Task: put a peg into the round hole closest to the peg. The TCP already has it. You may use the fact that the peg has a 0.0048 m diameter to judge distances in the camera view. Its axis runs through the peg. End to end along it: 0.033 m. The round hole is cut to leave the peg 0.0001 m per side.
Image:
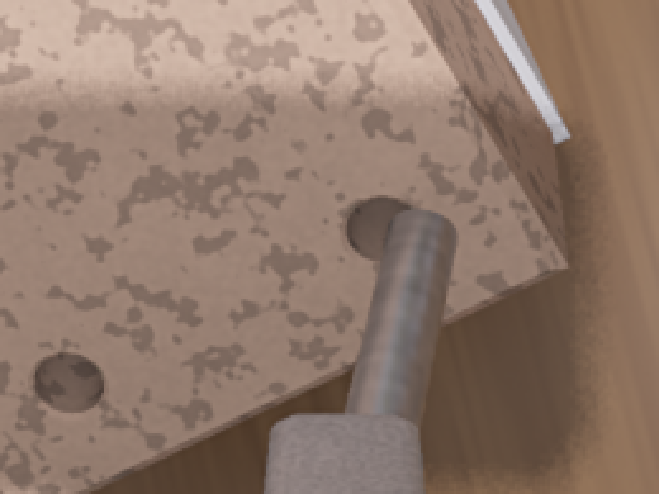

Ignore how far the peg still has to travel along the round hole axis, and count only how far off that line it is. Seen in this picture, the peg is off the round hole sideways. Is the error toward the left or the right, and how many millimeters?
Toward the right, 2.8 mm
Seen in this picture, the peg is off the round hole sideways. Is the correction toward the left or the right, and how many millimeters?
Toward the left, 2.8 mm
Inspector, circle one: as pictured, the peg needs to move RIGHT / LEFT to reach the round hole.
Left
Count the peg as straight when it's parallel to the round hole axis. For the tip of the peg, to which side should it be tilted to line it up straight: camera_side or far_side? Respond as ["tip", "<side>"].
["tip", "far_side"]
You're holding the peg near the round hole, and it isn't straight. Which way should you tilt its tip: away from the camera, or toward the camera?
away
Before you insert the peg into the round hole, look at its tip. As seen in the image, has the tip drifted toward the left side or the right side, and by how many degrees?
The right side, 8 degrees
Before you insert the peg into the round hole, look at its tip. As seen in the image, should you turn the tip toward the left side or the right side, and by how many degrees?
The left side, 8 degrees
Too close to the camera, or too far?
Too close.
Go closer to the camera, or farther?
Farther.
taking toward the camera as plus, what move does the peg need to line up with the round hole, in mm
-1.2 mm
